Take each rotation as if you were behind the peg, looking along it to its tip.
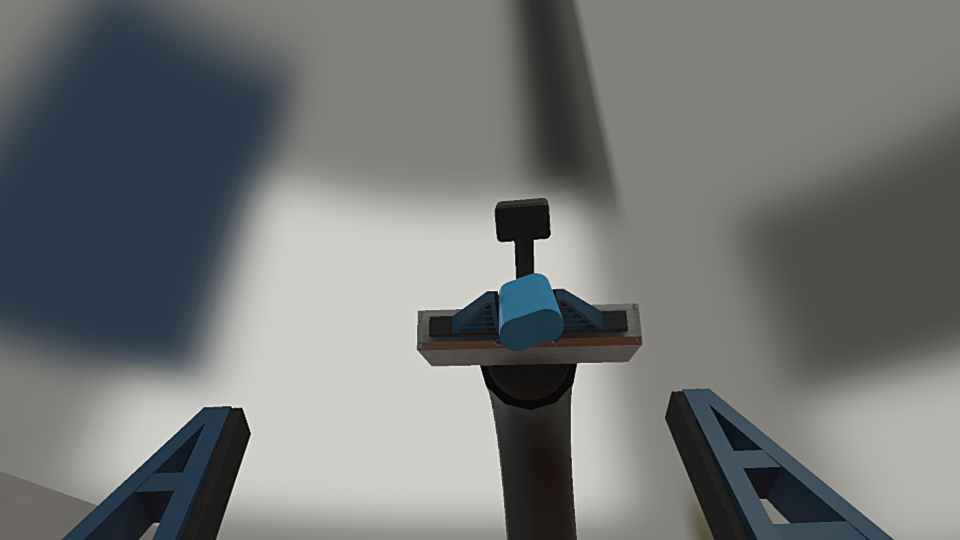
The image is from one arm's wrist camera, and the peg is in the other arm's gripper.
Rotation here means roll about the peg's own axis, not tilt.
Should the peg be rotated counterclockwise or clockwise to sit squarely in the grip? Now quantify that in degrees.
counterclockwise, 16°
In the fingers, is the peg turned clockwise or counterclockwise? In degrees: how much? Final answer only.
clockwise, 16°
